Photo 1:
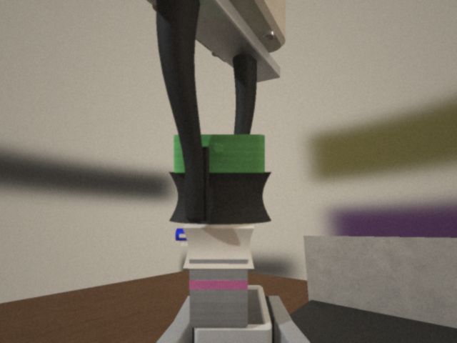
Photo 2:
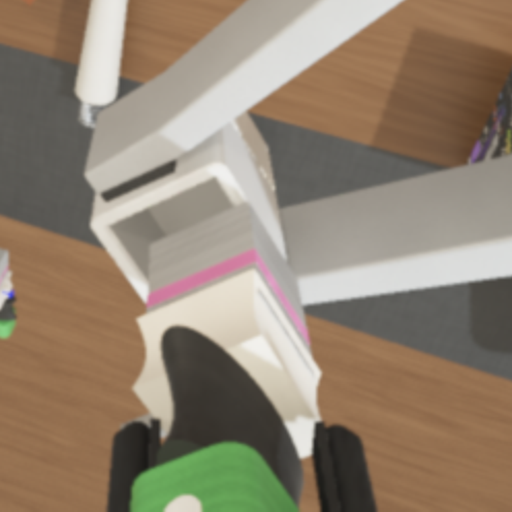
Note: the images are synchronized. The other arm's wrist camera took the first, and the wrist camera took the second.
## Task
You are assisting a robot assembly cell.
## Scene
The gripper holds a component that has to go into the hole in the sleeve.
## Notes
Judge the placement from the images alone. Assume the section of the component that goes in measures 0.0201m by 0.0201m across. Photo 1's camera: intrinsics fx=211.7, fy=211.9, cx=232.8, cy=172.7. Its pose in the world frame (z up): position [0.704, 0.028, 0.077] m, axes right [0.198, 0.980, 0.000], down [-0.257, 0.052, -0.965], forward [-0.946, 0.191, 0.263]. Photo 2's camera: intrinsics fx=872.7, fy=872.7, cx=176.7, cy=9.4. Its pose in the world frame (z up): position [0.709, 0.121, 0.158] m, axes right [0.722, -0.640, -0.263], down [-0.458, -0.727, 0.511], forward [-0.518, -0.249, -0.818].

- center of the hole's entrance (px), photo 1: (233, 303)
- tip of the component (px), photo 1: (220, 309)
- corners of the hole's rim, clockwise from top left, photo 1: (209, 287), (256, 287), (263, 323), (202, 323)
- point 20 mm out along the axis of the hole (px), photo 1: (233, 255)
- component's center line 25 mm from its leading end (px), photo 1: (220, 246)
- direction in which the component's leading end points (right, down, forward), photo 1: [0.00, 1.00, 0.03]
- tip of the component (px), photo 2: (224, 258)
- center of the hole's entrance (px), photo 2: (190, 247)
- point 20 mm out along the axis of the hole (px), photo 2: (191, 326)
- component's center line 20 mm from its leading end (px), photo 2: (229, 339)
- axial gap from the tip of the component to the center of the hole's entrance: 0.5 mm
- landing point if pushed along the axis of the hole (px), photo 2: (224, 257)
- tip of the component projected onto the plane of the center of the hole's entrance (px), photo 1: (220, 310)
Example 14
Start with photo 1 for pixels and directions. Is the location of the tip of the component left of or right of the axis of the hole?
left
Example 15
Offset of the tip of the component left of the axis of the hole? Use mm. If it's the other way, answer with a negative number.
5.2
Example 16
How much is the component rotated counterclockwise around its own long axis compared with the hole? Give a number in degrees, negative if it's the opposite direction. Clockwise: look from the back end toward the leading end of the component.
0
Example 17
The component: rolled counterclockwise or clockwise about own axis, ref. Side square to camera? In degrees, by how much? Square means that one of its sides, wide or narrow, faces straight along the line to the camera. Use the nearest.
4° clockwise
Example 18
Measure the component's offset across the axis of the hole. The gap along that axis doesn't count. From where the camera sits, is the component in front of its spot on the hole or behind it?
in front
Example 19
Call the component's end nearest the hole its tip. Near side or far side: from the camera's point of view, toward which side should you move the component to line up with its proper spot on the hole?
Far side
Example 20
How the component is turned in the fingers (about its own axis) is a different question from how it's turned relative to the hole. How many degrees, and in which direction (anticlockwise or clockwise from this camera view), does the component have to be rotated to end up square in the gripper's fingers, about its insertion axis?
30°, clockwise
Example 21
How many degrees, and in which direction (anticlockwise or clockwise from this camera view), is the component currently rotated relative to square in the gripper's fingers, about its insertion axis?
30°, anticlockwise
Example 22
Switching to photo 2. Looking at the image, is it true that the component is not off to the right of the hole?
No
